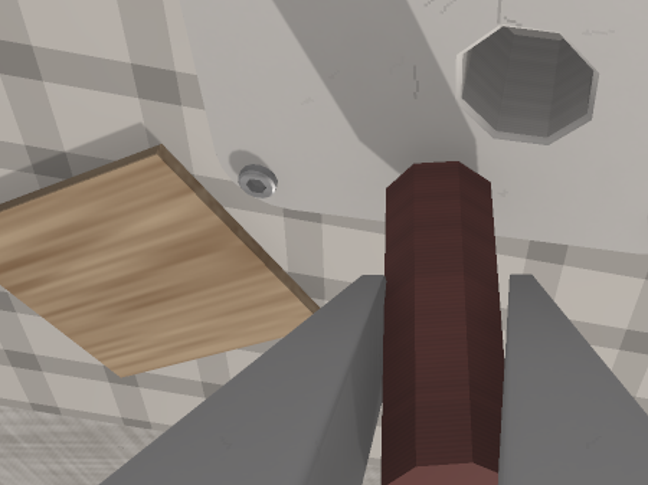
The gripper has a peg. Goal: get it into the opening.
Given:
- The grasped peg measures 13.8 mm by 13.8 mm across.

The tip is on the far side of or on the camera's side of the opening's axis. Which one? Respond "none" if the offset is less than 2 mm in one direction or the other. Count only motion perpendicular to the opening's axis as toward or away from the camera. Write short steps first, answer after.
Tip at [440, 200], opening at [525, 88]
Gap along the axis ≈ 3.9 mm
Pushed straight in, it lands at [444, 180]
Its miss has a component of 107.0 px away from the camera
Scale that way ≈ 5.89 px/mm
Offset = 107.0 / 5.89 = 18.2 mm
Final answer: far side

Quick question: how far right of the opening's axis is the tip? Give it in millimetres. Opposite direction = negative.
-7.9
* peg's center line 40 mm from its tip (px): [448, 459]
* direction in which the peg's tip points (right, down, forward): [-0.08, -0.79, 0.61]
